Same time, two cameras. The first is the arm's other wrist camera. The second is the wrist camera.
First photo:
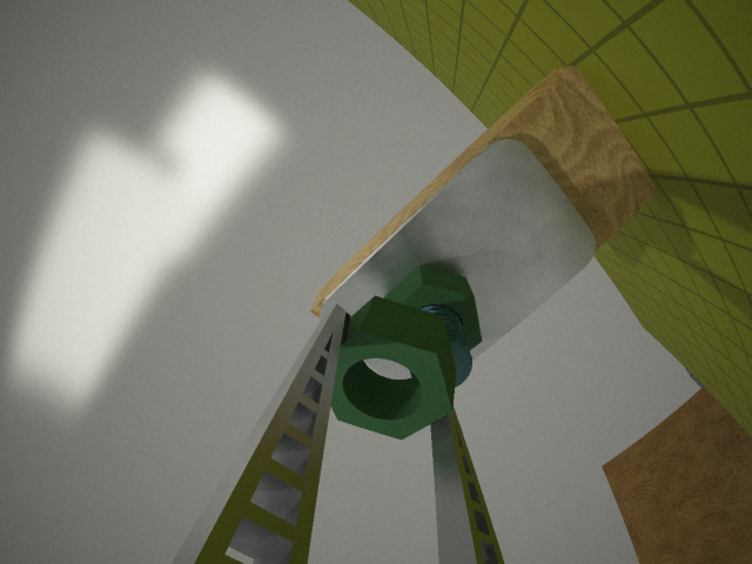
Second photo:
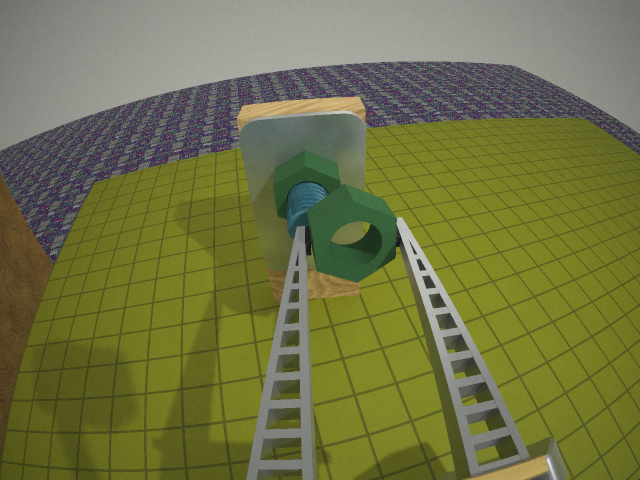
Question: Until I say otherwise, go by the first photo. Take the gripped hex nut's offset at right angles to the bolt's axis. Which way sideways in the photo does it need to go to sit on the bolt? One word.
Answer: right
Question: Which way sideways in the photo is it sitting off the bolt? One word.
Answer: left
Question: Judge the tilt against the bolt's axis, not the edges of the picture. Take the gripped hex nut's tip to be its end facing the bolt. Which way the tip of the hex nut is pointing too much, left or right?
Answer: It points too much to the right.
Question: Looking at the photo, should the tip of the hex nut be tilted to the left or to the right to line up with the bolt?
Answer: To the left.
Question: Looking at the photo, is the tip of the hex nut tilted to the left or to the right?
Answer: To the right.
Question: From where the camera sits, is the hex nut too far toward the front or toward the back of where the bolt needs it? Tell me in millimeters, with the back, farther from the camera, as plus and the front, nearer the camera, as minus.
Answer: -12.2 mm
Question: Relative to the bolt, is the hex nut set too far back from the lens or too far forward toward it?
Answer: Too far forward toward the lens, 12.2 mm.
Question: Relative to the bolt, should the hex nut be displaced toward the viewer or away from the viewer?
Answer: Away from the viewer
